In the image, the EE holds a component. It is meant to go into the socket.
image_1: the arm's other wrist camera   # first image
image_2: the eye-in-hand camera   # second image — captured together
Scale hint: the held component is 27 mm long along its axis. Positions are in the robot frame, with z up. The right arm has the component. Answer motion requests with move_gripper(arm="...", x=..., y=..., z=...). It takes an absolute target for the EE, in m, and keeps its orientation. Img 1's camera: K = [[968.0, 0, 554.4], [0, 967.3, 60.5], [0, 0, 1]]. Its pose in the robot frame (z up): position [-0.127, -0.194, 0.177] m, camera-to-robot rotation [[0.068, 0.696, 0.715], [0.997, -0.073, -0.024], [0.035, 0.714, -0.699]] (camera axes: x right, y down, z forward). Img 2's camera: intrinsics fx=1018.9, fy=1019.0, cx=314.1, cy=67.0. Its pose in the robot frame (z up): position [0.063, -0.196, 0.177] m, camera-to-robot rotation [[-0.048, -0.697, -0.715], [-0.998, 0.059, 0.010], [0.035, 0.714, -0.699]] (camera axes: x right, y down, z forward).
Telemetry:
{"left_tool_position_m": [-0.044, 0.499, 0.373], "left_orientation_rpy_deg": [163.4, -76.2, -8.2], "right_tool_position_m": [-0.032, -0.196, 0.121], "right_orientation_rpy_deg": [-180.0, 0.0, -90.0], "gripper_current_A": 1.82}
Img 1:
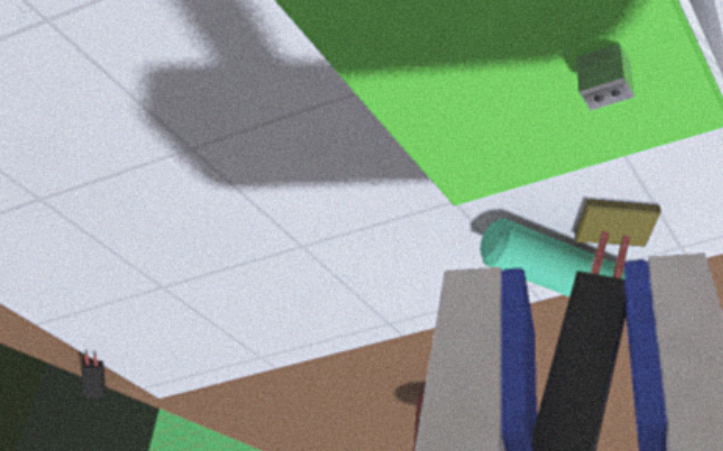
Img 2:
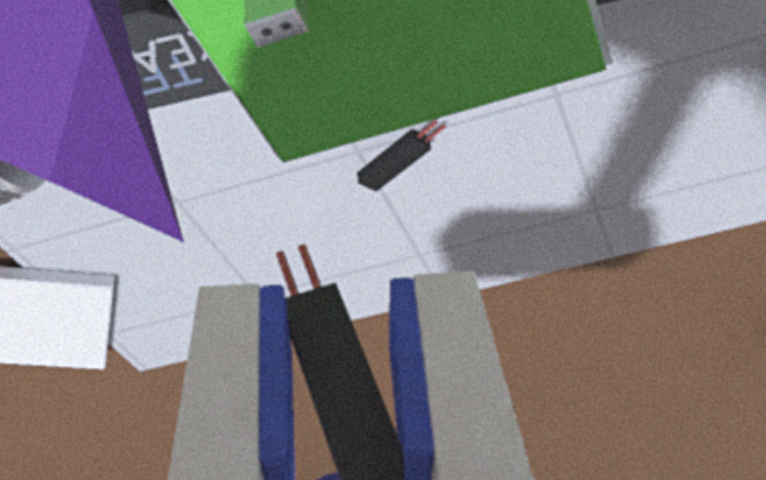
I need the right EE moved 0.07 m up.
move_gripper(arm="right", x=-0.032, y=-0.196, z=0.191)

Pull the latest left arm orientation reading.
[163.4, -76.2, -8.2]
